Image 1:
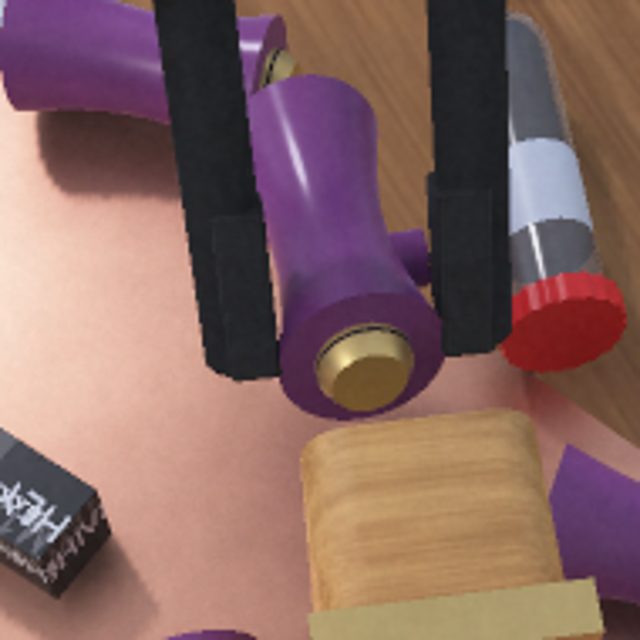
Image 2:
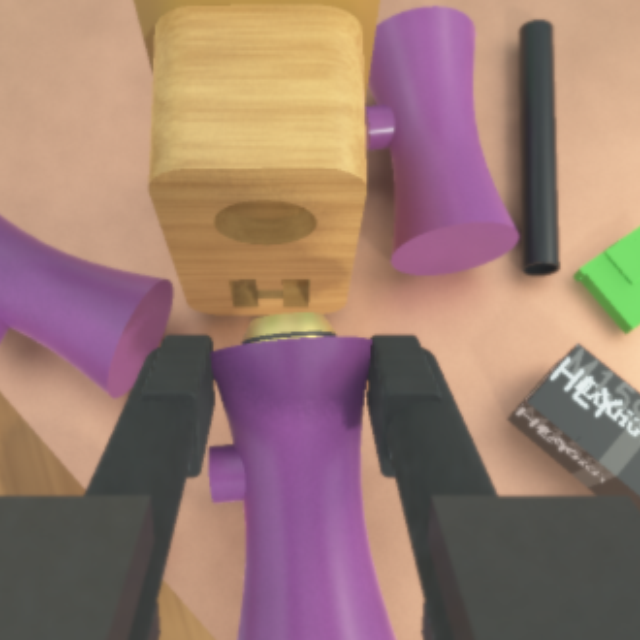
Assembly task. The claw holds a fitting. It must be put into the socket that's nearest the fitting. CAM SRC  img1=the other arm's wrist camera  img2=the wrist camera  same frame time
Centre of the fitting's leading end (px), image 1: (370, 383)
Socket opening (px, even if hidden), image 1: (409, 484)
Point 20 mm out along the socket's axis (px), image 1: (393, 386)
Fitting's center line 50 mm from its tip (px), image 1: (315, 193)
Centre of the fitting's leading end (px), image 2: (287, 319)
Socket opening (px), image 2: (265, 223)
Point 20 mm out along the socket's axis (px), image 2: (265, 320)
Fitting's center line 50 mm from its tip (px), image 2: (310, 585)
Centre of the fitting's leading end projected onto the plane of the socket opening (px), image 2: (287, 220)
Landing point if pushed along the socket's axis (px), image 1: (385, 483)
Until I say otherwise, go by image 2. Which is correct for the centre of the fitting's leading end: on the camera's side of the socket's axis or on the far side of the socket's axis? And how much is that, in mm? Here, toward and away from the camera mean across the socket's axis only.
Camera's side, 1.5 mm
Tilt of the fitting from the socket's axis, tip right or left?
Left
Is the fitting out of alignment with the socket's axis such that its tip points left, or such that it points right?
Left
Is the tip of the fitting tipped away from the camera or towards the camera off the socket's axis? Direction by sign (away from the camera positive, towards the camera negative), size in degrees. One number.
-10
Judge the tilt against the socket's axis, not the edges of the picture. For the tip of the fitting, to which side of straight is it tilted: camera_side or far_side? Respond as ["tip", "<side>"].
["tip", "camera_side"]
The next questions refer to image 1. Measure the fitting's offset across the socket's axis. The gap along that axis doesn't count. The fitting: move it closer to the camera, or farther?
Farther
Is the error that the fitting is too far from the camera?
No
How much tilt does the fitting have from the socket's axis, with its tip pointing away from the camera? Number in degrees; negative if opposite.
-10
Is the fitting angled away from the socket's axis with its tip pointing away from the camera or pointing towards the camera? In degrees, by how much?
Towards, 10 degrees
